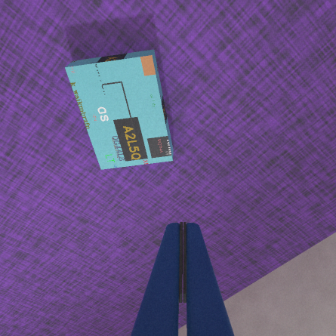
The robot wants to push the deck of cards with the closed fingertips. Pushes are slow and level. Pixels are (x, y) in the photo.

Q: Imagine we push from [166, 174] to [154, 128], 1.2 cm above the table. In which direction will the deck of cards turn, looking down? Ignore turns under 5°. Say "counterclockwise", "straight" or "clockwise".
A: counterclockwise
